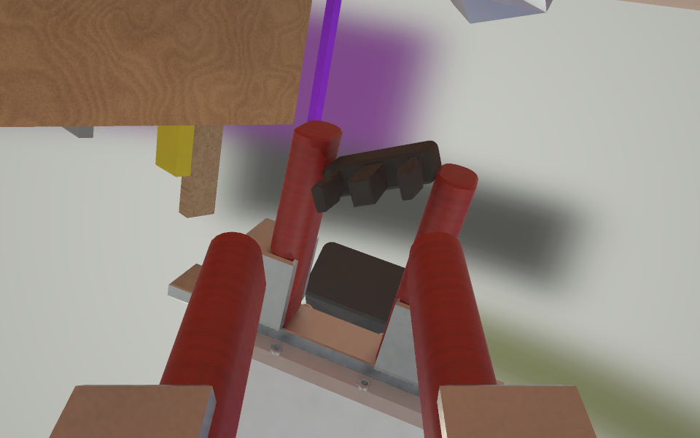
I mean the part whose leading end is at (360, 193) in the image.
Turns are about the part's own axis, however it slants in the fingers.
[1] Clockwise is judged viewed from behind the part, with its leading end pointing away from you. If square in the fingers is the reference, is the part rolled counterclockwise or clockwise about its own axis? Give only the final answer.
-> Clockwise
